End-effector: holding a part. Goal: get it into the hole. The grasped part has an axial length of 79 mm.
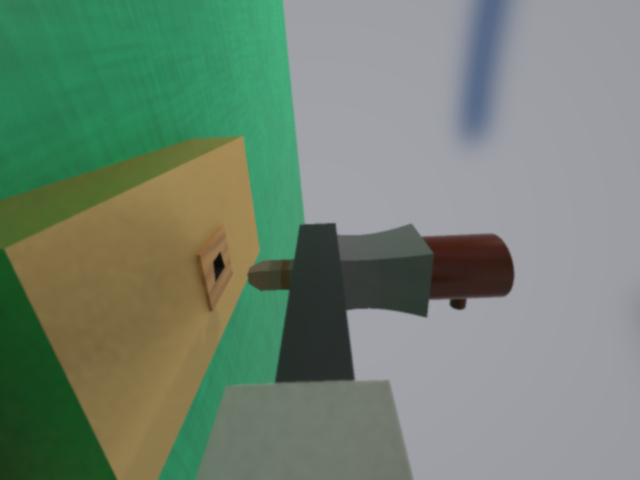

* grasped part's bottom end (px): (249, 274)
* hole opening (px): (218, 265)
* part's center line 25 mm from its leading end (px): (325, 271)
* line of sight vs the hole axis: 70°
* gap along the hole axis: 10 mm
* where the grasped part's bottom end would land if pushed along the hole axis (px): (220, 275)
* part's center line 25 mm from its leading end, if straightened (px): (325, 271)
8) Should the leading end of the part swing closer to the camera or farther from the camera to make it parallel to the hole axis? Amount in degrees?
2° farther
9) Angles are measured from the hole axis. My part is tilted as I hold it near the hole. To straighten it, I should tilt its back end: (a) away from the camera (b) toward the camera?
b
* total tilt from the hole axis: 2°
